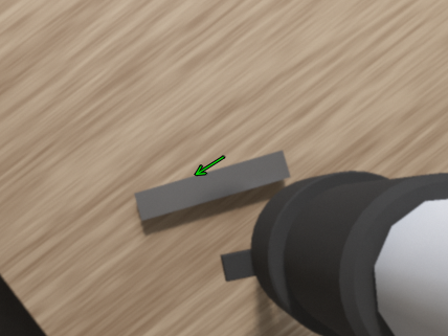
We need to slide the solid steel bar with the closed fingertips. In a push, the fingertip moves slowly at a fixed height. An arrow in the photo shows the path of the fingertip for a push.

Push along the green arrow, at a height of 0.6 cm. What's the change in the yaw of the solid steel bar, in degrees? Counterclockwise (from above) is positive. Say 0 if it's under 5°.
0
